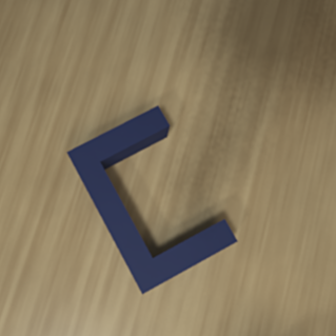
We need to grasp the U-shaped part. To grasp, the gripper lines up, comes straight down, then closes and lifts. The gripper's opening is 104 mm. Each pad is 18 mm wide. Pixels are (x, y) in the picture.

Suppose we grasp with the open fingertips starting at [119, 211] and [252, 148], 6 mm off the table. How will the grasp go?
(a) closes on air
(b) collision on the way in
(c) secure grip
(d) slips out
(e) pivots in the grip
b
